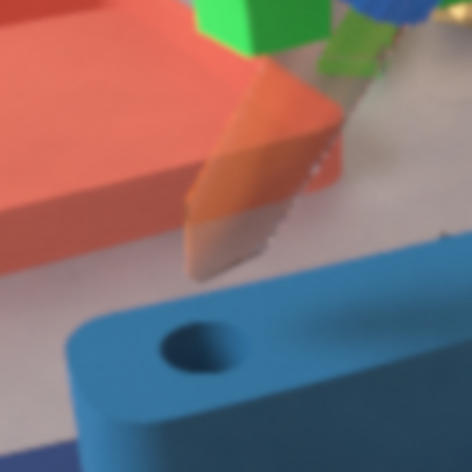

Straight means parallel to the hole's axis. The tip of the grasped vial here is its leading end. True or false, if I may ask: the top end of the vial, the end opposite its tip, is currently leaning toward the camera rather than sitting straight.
True

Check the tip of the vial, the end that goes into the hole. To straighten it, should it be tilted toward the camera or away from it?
Toward the camera

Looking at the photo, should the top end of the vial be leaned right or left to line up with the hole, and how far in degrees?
Left, 24°
